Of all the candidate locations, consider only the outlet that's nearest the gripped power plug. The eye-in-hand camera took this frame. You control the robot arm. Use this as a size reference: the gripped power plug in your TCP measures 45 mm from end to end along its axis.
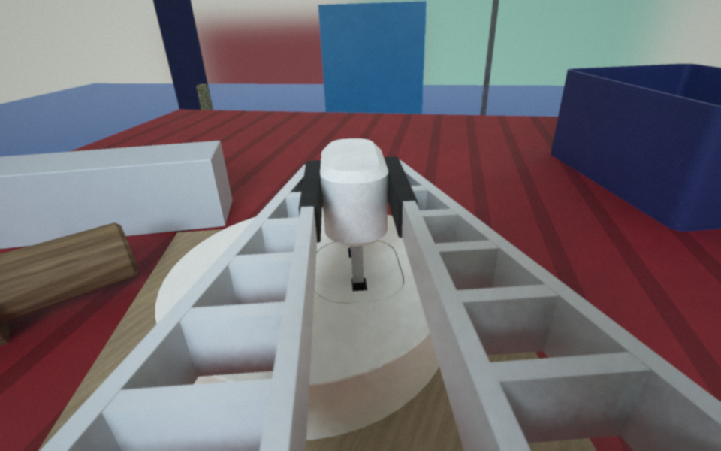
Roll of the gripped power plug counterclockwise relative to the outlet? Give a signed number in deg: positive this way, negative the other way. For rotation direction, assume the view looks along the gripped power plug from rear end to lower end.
-1
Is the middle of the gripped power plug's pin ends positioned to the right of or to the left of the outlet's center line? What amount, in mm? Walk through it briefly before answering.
Lower end at (356, 261), outlet at (356, 267)
Gap along the axis ≈ 1.2 mm
Pushed straight in, it lands at (356, 264)
Its miss has a component of 0.5 px left
Scale that way ≈ 2.52 px/mm
Offset = 0.5 / 2.52 = 0.2 mm
So: 0.2 mm left
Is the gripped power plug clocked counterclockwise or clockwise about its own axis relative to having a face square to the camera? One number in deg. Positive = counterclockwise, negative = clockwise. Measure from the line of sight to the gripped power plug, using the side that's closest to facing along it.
2
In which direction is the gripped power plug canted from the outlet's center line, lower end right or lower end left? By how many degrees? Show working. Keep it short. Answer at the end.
Lower end at (356, 261)
30 mm back along its center line: (353, 192)
If it were straight, that would be at (353, 192)
The difference has a component of 0.6 px right
At about 2.76 px/mm, that's 0.6 / 2.76 = 0.2 mm
Its rear end leans asin(0.2 / 30) = 0° that way
So: 0°
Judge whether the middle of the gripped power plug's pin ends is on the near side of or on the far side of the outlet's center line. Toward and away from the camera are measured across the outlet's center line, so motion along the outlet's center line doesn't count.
Far side
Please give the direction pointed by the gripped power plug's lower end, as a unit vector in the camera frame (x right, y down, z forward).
[0.02, 0.88, 0.47]
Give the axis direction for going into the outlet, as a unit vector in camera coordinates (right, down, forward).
[0.03, 0.88, 0.48]
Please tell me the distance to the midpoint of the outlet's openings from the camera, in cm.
15.8 cm
